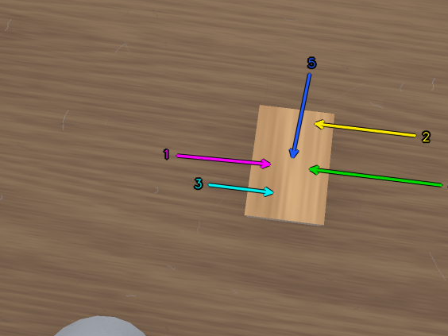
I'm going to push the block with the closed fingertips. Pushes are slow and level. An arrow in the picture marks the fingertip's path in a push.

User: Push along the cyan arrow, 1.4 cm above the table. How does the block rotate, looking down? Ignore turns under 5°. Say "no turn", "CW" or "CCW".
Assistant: CCW
